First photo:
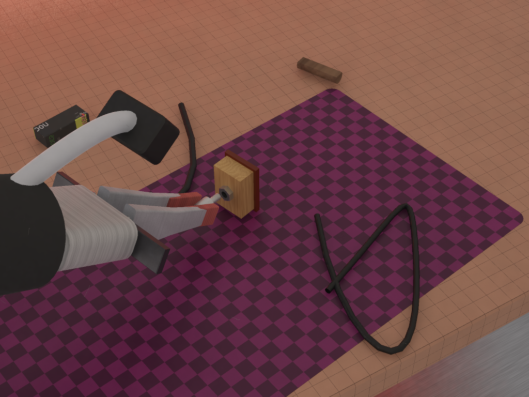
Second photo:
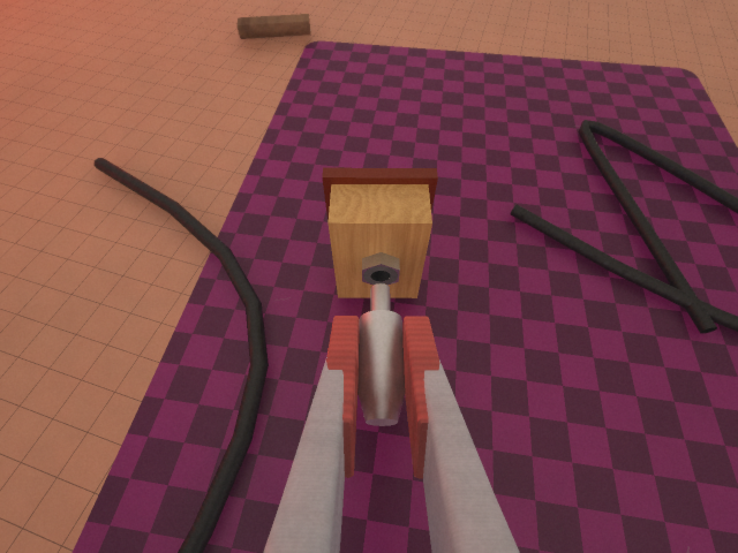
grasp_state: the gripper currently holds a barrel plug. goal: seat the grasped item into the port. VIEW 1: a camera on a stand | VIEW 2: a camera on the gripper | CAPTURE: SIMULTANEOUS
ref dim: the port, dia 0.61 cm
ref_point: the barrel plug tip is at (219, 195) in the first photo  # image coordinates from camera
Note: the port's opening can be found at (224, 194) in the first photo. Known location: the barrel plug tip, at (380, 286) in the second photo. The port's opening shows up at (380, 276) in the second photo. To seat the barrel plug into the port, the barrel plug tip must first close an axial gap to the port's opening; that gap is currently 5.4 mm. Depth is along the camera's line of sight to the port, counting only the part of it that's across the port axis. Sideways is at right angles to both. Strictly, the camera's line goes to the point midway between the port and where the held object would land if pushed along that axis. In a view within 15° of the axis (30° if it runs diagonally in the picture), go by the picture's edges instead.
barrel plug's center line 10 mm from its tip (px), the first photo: (210, 202)
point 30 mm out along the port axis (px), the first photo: (197, 215)
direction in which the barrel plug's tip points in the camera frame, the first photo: [0.67, -0.52, 0.53]
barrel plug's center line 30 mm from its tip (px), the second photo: (381, 388)
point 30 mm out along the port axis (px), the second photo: (381, 371)
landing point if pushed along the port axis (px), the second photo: (380, 271)
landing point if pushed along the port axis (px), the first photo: (223, 192)
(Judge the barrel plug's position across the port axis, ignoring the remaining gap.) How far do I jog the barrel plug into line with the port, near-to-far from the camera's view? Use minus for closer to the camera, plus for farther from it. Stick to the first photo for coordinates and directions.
+2.2 mm
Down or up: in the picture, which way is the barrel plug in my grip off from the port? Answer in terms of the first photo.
up
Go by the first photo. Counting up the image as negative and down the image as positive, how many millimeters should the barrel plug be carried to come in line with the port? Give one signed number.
+1.8 mm
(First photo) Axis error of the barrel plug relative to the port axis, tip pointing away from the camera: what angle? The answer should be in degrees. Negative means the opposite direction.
0
